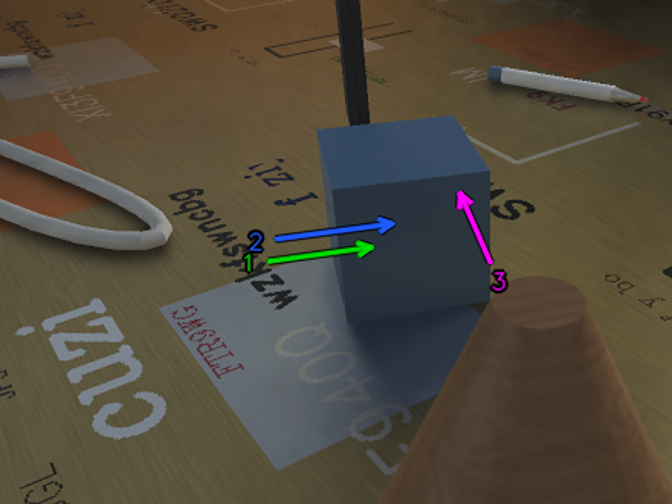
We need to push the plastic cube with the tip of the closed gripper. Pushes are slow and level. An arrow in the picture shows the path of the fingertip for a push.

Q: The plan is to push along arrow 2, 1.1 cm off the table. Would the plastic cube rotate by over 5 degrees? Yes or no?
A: Yes
